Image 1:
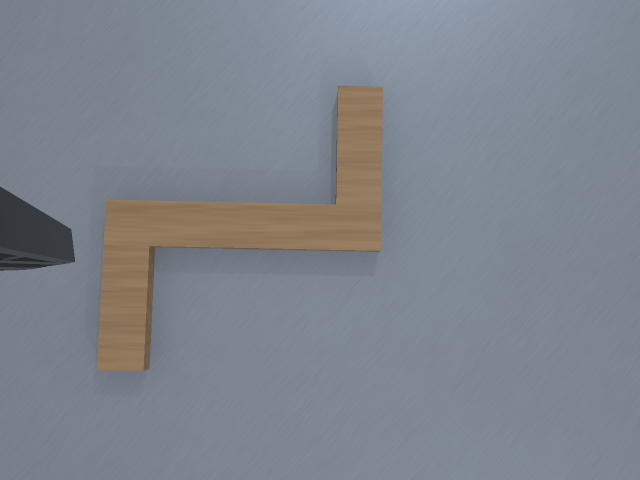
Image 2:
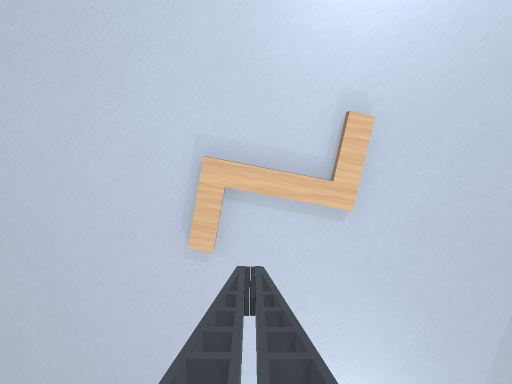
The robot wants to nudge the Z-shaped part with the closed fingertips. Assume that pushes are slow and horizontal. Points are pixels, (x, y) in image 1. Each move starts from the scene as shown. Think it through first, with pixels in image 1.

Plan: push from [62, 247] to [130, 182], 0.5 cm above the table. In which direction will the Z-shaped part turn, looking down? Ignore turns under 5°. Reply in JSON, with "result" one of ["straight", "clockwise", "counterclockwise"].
Center of mass: [244, 226]
Looking along the push, its line passes 6.6 cm left of the center of mass.
Pushing on the left turns it clockwise.
Answer: {"result": "clockwise"}

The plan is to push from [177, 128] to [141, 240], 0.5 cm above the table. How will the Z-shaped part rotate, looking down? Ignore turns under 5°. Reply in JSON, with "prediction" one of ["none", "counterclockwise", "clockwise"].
Center of mass: [244, 226]
Looking along the push, its line passes 5.5 cm right of the center of mass.
Pushing on the right turns it counterclockwise.
Answer: {"prediction": "counterclockwise"}

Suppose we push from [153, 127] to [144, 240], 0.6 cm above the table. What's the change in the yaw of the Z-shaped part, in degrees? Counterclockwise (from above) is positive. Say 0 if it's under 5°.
Center of mass: [244, 226]
Looking along the push, its line passes 5.7 cm right of the center of mass.
Pushing on the right turns it counterclockwise.
Answer: 13
